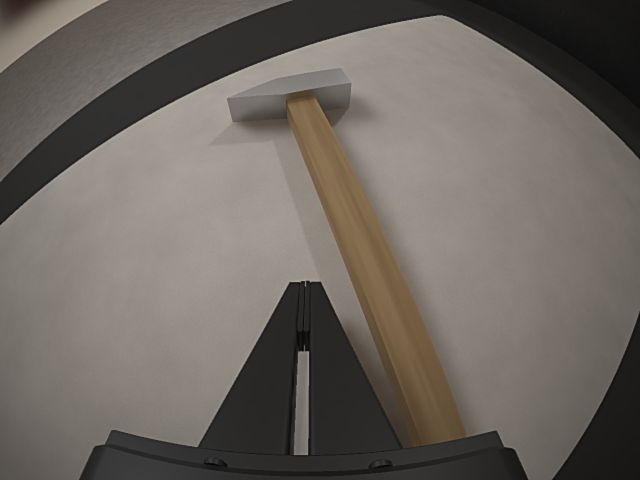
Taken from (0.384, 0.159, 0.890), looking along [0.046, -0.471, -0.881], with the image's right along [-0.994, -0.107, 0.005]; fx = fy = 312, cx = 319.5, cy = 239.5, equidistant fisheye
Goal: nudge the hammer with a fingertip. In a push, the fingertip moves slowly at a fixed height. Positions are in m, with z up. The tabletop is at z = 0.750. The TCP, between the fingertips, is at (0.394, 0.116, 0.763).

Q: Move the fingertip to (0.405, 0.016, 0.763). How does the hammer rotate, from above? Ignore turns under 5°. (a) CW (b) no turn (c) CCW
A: c

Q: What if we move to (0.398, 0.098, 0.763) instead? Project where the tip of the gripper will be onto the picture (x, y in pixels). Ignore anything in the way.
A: (303, 253)

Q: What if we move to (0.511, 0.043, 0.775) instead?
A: (132, 144)

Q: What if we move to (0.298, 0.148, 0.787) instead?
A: (544, 363)
